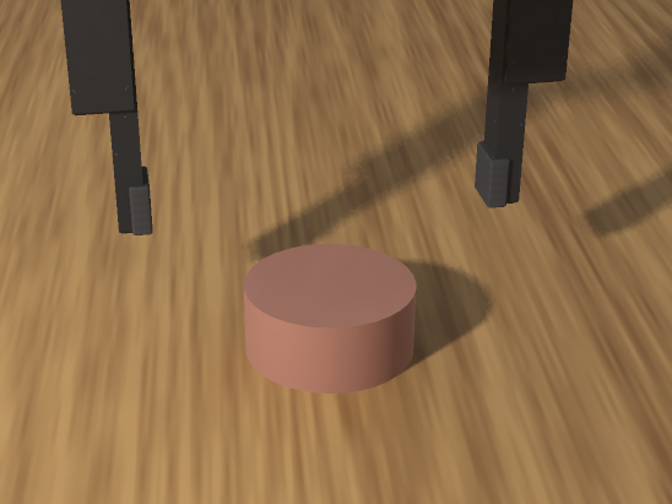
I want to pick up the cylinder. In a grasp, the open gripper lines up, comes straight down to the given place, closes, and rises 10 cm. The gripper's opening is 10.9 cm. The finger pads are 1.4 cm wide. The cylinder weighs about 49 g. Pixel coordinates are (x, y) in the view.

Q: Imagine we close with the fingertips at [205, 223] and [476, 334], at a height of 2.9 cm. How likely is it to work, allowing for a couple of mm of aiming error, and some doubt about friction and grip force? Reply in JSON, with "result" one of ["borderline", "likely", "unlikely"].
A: {"result": "unlikely"}
